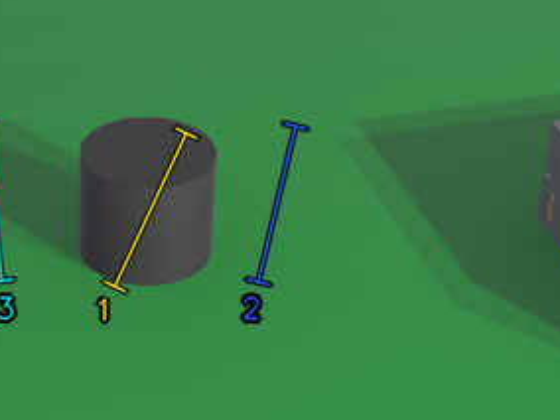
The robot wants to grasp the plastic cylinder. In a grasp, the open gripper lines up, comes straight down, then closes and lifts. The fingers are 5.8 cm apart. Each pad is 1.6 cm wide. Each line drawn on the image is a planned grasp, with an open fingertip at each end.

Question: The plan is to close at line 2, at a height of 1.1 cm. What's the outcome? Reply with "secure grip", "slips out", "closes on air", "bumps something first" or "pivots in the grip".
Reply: closes on air
